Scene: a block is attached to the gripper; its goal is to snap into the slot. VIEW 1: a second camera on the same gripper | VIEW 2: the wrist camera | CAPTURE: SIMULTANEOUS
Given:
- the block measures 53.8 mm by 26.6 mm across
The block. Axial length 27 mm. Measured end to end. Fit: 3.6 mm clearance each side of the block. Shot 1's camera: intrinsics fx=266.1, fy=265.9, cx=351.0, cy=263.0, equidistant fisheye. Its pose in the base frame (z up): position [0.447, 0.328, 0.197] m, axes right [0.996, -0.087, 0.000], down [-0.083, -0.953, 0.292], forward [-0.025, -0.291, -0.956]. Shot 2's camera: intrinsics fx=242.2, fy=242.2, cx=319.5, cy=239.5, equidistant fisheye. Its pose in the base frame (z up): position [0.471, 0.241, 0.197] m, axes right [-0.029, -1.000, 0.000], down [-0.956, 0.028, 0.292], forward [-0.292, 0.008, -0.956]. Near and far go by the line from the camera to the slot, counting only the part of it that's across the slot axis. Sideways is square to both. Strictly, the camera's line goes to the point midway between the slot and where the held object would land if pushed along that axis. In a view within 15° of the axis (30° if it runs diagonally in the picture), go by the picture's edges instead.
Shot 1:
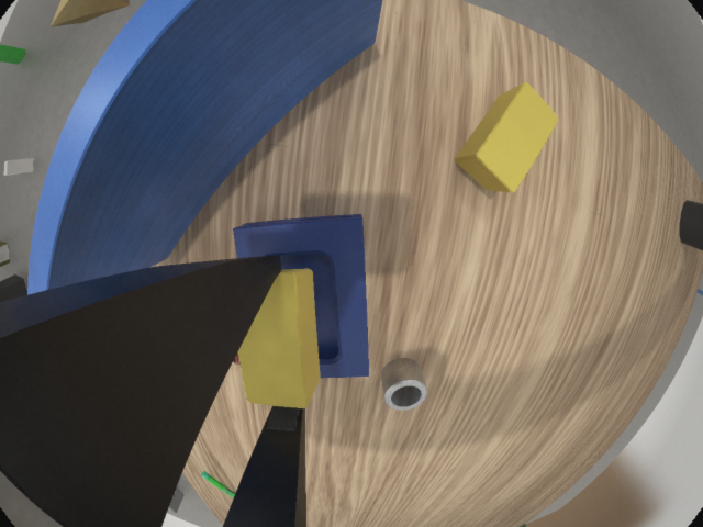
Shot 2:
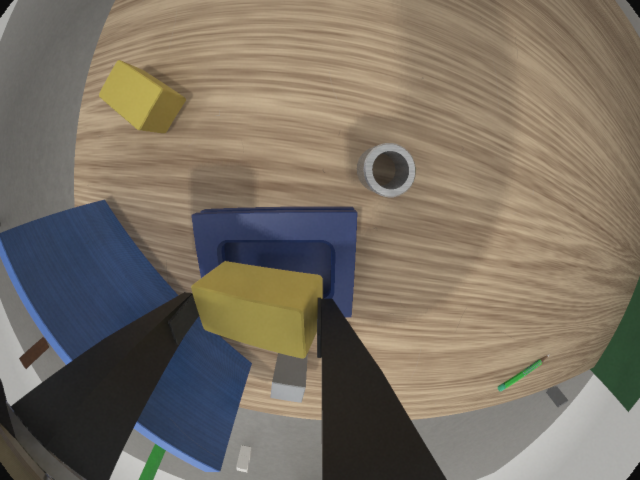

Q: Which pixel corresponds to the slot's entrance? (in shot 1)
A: (301, 314)

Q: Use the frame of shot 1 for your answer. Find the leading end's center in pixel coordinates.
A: (288, 327)

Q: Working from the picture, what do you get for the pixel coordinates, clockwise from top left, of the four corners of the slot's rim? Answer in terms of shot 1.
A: (259, 258), (329, 253), (339, 361), (280, 361)

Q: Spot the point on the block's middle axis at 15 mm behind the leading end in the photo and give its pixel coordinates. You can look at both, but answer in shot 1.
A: (278, 336)

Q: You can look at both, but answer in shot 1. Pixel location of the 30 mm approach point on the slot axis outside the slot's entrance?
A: (289, 348)

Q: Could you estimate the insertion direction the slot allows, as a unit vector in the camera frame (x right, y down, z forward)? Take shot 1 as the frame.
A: [0.00, -0.29, 0.96]

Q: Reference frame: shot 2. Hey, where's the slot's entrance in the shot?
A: (274, 273)

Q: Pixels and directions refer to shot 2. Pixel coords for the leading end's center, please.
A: (270, 290)

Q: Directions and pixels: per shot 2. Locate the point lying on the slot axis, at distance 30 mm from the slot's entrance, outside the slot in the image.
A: (263, 302)

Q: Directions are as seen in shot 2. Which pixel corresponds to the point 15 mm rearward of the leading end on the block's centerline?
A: (256, 307)

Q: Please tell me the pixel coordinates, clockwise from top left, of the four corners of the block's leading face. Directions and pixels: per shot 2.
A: (224, 261), (321, 275), (321, 319), (232, 301)

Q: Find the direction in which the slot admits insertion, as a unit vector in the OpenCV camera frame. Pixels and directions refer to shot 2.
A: [0.00, -0.29, 0.96]

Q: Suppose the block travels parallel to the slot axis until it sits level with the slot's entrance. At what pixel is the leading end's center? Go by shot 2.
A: (275, 279)

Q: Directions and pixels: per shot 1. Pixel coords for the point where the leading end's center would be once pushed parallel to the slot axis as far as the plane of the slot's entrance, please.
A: (294, 314)

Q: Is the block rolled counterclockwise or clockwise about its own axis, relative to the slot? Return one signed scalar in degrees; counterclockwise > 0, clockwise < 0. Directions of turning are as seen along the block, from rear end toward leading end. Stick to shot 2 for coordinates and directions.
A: 0.0

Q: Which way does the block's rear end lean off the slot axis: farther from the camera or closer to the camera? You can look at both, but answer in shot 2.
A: farther

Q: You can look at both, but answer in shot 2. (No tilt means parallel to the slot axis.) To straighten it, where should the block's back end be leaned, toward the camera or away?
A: It should be leaned toward the camera.

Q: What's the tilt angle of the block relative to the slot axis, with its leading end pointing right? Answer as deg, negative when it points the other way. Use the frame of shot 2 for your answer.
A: 12.9

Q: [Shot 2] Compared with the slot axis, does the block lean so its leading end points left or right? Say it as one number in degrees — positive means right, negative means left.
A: 12.9

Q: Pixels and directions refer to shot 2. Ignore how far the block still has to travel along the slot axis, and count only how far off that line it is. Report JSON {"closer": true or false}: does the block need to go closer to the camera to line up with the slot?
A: {"closer": true}

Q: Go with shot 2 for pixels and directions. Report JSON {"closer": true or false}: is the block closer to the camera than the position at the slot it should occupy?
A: {"closer": false}

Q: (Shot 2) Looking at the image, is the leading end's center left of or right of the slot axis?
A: right

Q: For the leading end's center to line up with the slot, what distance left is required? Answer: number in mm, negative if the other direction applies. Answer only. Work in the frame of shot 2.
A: 1.4

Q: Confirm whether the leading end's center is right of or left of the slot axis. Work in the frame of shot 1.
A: left
